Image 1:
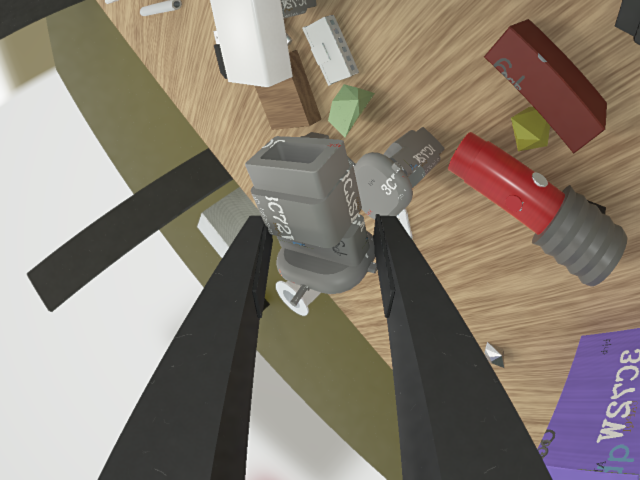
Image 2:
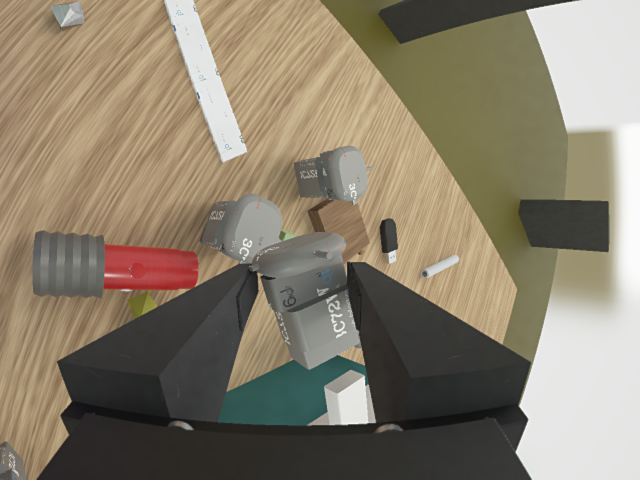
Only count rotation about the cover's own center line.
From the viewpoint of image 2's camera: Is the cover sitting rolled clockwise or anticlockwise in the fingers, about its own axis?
Anticlockwise

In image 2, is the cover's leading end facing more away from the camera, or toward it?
Away

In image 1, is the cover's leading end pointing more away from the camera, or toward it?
Toward

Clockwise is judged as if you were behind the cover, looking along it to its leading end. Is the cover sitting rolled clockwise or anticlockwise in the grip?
Anticlockwise

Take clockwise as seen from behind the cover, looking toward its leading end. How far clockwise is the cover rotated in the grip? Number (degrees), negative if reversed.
-30

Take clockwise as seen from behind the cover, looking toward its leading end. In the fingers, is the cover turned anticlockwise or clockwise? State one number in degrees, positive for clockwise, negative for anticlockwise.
-30
